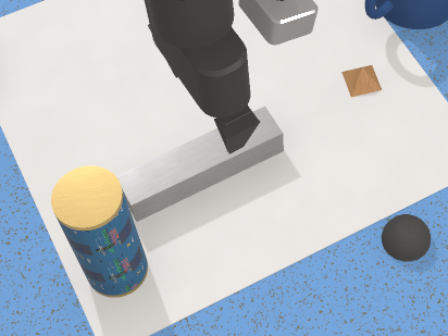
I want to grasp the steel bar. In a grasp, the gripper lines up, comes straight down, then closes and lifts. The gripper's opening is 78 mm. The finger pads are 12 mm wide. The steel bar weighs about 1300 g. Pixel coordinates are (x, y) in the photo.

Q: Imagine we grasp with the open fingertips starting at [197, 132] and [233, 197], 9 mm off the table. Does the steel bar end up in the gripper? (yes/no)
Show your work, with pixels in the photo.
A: Way in: clear.
The fingers overlap it by 22 mm from their tips.
Width at the pads: 34 mm
Once gripped, the pads press on it head-on.
Weight: about 1300 g
Center of mass: [202, 163], 12 mm horizontally from the middle of where it's gripped
The pads can hold that.
Answer: yes
